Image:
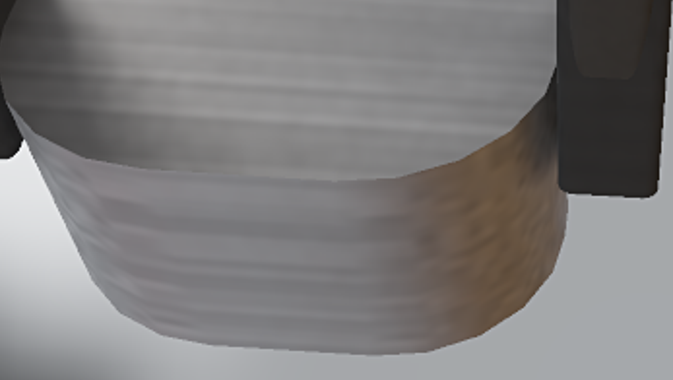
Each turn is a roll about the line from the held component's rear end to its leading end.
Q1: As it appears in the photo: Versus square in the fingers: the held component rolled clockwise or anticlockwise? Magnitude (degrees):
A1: 1° clockwise
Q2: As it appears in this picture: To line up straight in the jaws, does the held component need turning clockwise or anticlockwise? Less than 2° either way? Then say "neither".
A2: neither
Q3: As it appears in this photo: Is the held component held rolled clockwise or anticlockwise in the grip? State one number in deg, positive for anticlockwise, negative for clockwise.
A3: -1
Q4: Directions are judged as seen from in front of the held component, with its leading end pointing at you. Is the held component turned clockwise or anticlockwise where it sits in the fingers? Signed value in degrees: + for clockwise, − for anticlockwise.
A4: -1
